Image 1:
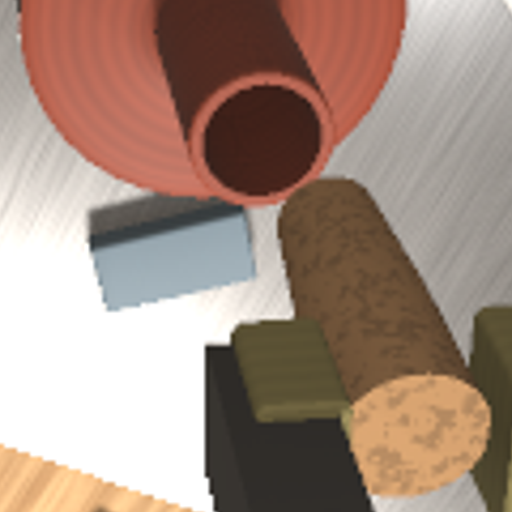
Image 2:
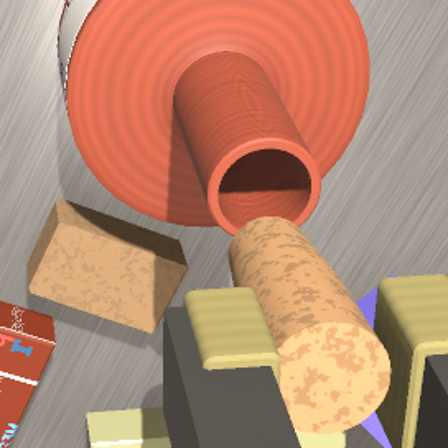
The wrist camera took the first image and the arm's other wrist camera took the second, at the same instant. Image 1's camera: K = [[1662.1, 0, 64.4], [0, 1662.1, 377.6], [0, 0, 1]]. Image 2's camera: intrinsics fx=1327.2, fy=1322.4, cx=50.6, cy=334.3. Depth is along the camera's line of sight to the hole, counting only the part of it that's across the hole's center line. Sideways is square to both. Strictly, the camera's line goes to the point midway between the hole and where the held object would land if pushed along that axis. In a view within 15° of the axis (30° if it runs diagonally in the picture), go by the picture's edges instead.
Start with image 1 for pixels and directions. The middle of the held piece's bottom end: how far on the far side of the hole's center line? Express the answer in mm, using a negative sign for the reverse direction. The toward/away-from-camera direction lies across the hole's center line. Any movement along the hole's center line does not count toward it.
+2

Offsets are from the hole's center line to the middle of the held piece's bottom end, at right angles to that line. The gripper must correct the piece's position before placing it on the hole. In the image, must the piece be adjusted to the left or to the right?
To the left

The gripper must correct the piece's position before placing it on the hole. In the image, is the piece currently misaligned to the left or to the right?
To the right

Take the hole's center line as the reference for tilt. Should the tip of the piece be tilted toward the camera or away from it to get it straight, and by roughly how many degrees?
Away from the camera, 6°

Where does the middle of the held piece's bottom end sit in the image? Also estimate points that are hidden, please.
(326, 220)

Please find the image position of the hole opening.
(262, 141)

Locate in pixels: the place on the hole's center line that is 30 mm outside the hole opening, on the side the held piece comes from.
(304, 246)

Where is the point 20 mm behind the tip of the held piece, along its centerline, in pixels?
(364, 316)

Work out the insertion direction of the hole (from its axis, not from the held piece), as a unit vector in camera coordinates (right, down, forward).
[-0.06, -0.53, 0.85]

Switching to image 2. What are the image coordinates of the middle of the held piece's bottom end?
(267, 253)

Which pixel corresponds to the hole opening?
(264, 192)

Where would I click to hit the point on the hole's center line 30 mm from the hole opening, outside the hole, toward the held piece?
(304, 278)

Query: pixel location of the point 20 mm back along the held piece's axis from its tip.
(293, 308)

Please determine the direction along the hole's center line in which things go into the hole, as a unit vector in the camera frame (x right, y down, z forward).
[-0.06, -0.52, 0.85]

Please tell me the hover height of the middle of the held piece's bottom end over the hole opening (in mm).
23

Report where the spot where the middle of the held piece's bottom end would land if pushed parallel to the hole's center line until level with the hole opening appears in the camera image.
(240, 189)

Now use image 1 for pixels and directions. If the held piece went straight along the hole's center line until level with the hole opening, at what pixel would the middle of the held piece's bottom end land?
(293, 144)

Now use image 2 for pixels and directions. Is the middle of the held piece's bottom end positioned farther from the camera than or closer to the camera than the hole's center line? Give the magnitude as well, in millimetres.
2 mm closer

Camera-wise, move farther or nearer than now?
Farther
